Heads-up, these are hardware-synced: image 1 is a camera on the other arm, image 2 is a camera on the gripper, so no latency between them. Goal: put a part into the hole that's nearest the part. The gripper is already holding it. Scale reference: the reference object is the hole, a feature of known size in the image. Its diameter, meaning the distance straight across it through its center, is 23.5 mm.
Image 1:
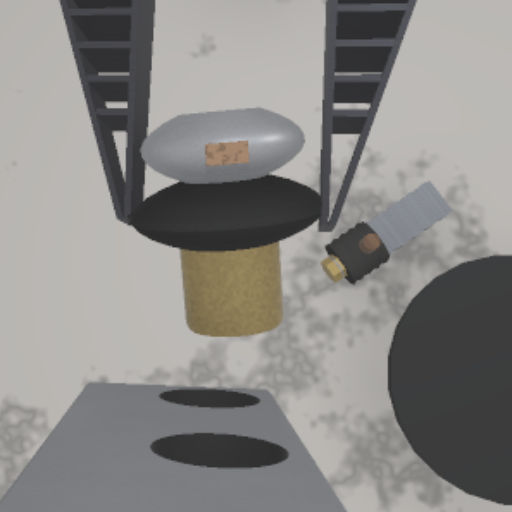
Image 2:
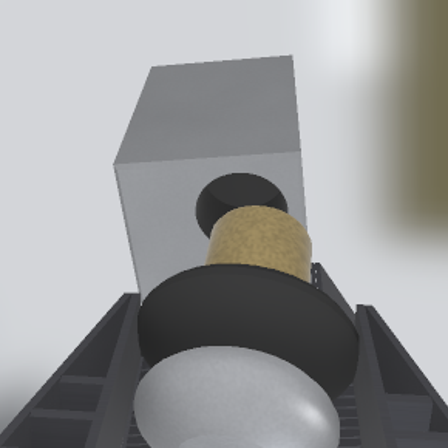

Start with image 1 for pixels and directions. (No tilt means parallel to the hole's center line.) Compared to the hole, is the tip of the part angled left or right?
Right.

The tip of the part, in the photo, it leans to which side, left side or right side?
right

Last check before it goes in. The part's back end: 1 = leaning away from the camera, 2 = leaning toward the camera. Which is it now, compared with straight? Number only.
2

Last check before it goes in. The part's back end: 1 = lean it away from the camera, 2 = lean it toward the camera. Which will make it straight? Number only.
1

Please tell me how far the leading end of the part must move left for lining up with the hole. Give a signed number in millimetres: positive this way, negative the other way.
5.3

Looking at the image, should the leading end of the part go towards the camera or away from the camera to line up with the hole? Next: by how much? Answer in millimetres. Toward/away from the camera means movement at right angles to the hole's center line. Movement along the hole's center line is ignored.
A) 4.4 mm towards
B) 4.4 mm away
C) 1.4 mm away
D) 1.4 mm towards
A

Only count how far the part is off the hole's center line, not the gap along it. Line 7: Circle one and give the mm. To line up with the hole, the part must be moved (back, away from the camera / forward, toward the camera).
Forward, toward the camera, 4.4 mm
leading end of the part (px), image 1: (234, 323)
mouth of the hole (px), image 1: (209, 397)
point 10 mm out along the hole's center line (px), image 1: (210, 354)
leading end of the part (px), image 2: (261, 240)
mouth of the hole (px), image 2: (241, 212)
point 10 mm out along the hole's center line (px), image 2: (240, 237)
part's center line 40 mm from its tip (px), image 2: (236, 409)
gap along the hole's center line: 17.2 mm
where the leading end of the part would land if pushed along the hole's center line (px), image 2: (262, 197)
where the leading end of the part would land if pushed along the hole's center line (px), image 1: (232, 395)

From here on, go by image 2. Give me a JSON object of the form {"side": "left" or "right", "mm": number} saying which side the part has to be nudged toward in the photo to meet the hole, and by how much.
{"side": "left", "mm": 5.0}

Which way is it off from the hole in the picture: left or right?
Right

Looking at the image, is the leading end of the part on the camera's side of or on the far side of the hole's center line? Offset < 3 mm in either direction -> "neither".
camera's side
